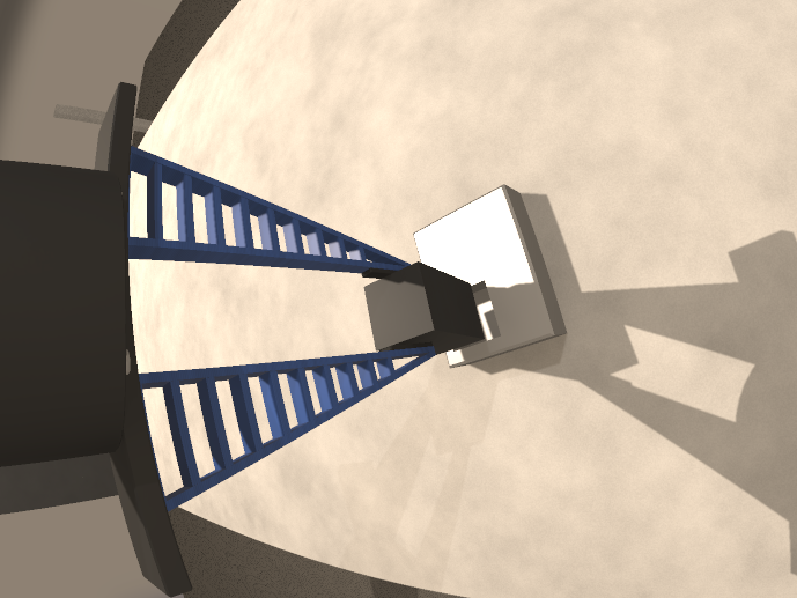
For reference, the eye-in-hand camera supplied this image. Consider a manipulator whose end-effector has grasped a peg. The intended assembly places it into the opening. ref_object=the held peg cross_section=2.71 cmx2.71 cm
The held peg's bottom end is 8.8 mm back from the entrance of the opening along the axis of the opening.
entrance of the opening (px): (468, 316)
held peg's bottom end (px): (452, 320)
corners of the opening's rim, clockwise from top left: (439, 299), (484, 280), (501, 335), (453, 351)
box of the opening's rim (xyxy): [439, 280, 501, 351]
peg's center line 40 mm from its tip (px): (403, 308)
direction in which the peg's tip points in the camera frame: [0.53, 0.11, 0.84]
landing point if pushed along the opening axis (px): (462, 319)
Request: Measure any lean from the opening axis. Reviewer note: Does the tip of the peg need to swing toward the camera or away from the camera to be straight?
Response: The tip needs to swing 5.4° toward the camera.
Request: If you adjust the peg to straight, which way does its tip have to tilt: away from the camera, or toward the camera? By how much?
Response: Toward the camera, 5.4 degrees
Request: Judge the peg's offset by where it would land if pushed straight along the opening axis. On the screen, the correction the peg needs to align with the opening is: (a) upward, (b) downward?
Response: (a) upward
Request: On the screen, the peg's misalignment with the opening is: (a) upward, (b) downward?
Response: (b) downward
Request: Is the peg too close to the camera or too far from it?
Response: Too far
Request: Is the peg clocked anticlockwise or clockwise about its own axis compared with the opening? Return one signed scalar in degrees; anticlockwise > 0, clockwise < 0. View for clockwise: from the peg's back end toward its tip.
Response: 0.9
